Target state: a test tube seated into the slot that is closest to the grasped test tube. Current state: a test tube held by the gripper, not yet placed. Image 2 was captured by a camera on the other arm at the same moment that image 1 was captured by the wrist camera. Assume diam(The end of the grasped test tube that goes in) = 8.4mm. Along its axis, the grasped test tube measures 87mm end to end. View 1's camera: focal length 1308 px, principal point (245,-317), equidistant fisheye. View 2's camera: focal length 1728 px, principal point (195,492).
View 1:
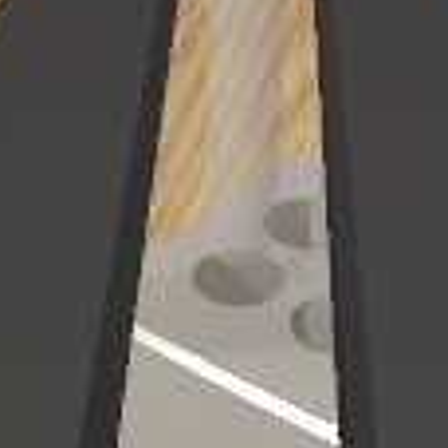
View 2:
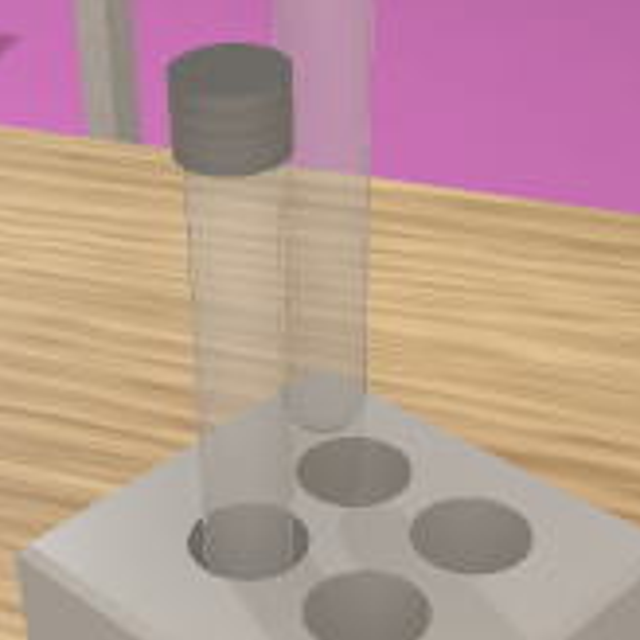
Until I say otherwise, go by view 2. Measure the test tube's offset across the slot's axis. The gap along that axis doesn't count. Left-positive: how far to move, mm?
-3 mm

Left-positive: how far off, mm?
3 mm
